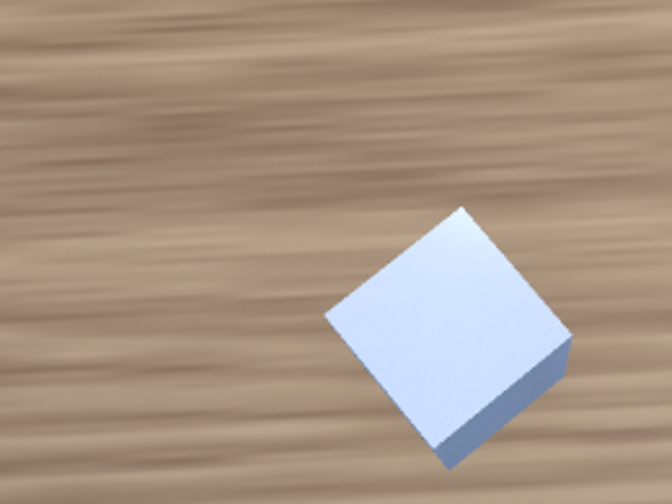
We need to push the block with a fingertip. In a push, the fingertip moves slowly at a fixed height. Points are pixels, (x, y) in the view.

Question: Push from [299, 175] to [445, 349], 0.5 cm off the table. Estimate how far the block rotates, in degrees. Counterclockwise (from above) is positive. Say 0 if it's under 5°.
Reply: 0
